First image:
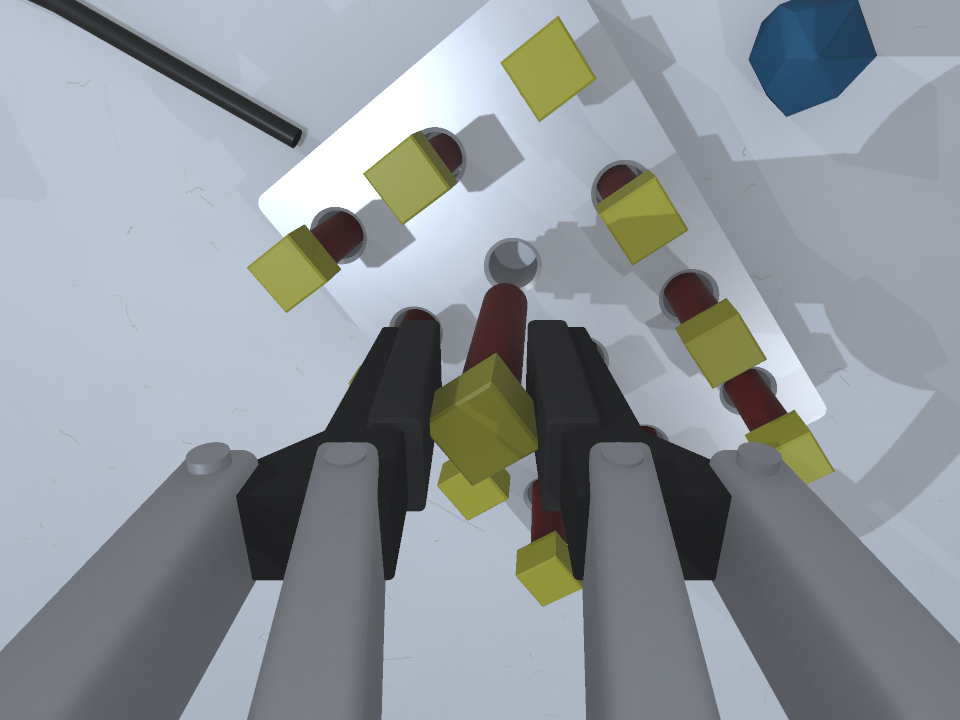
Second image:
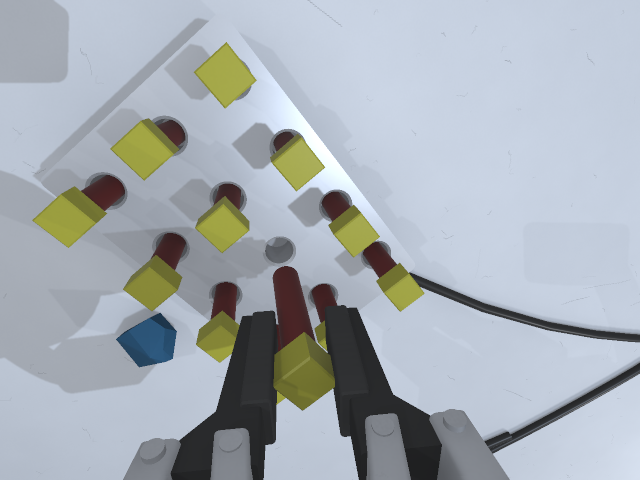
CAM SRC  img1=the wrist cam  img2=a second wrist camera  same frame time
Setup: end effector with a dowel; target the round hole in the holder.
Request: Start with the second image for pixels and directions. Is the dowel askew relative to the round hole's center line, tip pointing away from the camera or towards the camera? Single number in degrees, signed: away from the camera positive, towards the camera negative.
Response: 0

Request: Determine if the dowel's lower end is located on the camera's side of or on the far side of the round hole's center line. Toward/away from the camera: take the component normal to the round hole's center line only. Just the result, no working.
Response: Camera's side

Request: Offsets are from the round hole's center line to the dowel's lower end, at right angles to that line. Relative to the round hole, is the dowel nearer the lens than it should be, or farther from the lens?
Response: Nearer

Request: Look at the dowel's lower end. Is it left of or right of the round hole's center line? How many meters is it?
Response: Right, 0.0006 m
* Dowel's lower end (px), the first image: (505, 304)
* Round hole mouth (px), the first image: (512, 266)
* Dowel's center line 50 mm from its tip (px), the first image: (486, 407)
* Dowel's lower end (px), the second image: (285, 277)
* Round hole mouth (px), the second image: (279, 251)
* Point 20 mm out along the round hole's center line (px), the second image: (283, 270)
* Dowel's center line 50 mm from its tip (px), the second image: (301, 361)
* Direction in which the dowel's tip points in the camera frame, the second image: [-0.18, -0.38, 0.91]
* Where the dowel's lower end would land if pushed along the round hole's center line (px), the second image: (280, 249)
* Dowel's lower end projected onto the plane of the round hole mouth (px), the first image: (510, 270)

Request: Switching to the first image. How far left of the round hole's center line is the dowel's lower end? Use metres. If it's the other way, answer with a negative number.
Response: +0.0003

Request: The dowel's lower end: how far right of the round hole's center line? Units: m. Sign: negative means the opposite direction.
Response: -0.0003

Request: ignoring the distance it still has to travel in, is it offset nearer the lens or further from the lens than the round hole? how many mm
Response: further from the lens, 1.3 mm
